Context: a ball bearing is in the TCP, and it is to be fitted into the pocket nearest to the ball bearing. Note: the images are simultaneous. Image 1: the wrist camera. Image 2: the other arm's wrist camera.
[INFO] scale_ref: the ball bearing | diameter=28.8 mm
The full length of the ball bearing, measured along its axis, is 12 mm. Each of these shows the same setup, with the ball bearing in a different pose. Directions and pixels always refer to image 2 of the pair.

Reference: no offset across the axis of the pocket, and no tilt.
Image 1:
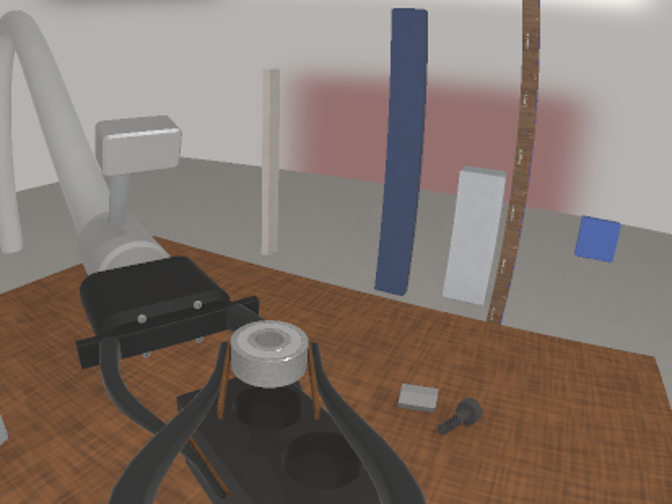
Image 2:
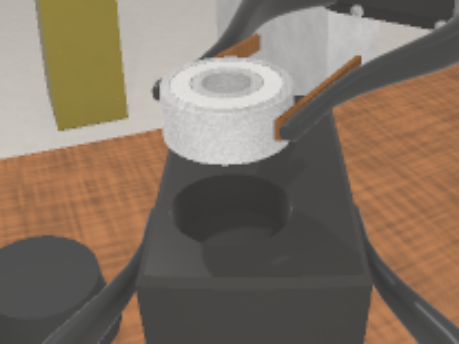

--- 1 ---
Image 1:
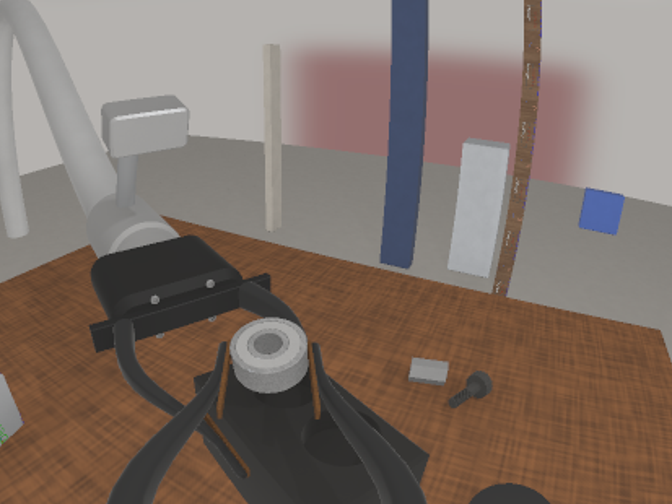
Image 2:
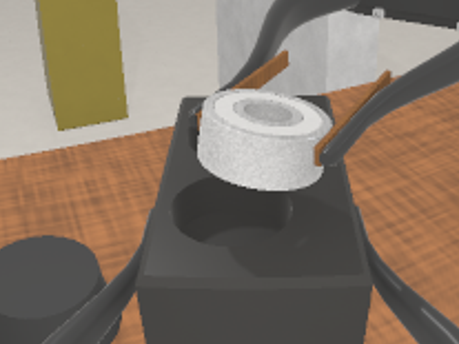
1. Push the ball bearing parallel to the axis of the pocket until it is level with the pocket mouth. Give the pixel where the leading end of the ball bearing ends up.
(260, 207)

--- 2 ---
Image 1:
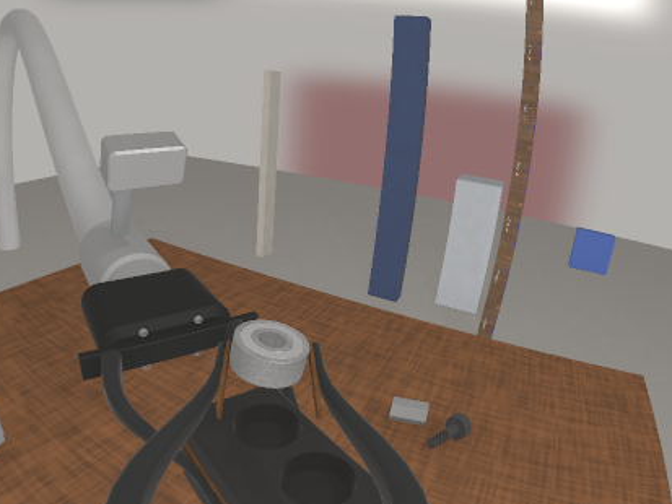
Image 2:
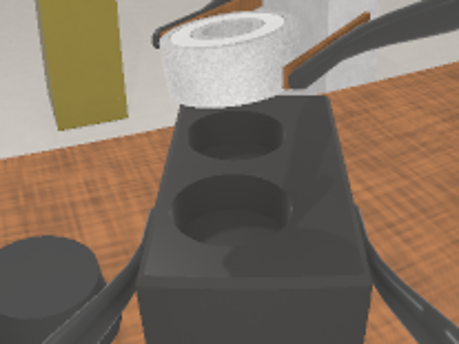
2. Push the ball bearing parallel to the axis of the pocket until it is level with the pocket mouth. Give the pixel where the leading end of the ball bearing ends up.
(239, 208)
